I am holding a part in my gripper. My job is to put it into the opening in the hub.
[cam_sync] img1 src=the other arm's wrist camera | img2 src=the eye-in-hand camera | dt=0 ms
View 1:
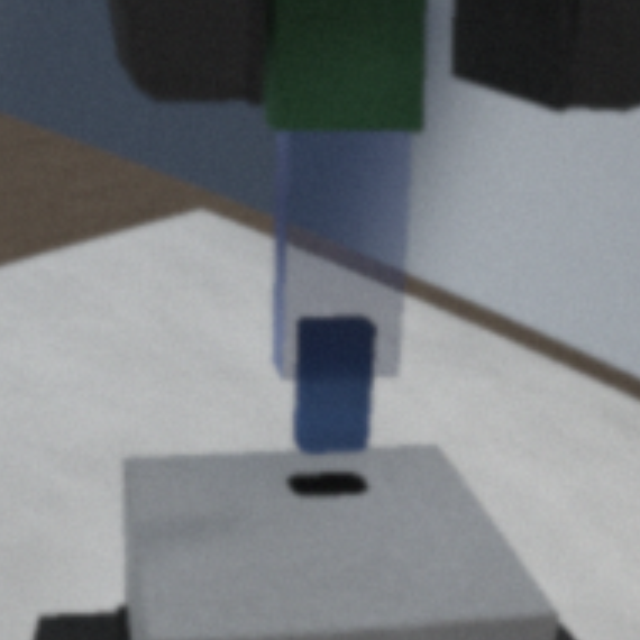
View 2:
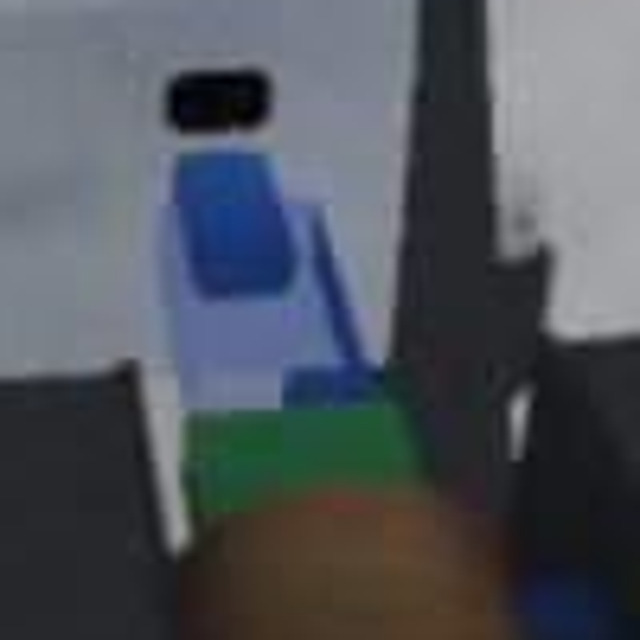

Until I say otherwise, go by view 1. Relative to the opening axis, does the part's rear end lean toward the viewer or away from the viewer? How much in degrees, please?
0°
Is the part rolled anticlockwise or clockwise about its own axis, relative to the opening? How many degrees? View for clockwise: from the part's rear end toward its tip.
0°
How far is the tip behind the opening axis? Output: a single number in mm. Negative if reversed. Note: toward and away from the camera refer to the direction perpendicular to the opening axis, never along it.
-1.9
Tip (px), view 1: (330, 444)
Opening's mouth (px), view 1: (327, 484)
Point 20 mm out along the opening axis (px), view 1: (342, 190)
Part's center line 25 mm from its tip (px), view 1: (344, 49)
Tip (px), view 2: (220, 175)
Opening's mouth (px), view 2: (219, 101)
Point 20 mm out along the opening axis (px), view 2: (285, 343)
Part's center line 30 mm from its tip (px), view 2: (328, 605)
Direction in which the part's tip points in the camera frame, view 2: [-0.06, -0.46, 0.88]
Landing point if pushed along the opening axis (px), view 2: (209, 134)
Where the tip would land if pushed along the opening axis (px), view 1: (327, 497)
